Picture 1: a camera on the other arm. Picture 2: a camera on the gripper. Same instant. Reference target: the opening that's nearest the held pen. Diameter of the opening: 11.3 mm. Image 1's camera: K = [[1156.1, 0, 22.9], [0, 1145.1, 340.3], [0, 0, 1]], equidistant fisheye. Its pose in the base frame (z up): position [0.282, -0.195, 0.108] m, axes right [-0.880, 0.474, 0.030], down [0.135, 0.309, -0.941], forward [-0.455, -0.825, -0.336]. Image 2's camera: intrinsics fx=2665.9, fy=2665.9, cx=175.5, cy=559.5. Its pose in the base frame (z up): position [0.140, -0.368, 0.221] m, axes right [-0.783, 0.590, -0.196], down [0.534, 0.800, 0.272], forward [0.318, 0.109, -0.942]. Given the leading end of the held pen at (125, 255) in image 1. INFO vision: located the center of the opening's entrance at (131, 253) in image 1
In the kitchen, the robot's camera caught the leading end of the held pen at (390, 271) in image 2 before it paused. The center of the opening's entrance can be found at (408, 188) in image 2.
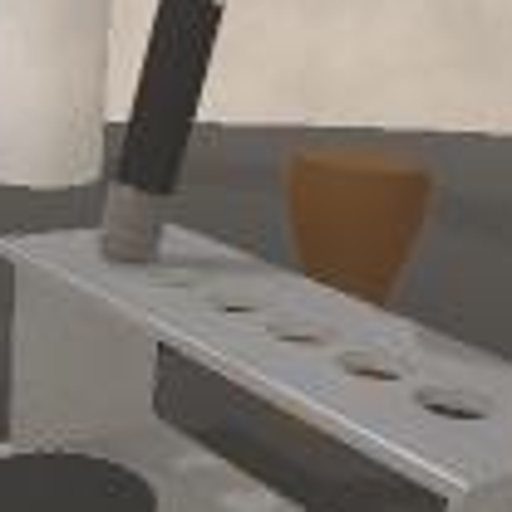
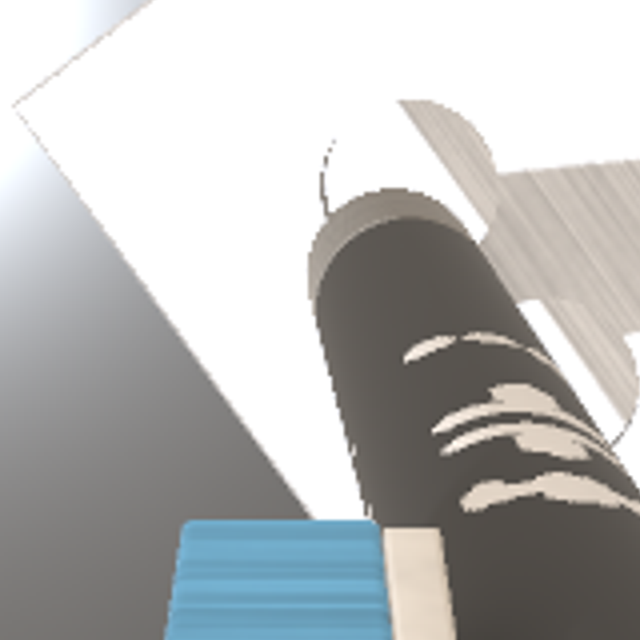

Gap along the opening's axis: 1 mm
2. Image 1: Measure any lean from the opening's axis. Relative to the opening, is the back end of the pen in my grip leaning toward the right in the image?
Yes
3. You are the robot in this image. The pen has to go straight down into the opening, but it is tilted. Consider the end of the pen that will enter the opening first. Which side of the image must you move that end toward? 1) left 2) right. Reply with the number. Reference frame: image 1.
2
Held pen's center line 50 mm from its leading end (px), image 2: (476, 465)
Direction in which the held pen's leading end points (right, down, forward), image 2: [0.00, -0.28, 0.96]
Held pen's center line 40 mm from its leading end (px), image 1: (183, 35)
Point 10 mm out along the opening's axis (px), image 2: (389, 212)
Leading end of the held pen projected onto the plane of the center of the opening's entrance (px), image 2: (392, 268)
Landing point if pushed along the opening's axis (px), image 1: (124, 261)
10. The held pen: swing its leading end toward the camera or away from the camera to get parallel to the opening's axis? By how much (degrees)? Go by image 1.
Toward, 0.6 deg
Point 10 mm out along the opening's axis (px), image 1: (134, 199)
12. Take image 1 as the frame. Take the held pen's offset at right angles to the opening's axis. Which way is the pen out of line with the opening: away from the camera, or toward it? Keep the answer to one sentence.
It is out of line toward the camera.
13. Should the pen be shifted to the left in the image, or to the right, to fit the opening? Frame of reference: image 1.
It should be shifted to the right.
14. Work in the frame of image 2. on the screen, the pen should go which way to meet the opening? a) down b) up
b
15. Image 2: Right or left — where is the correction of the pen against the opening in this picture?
Right
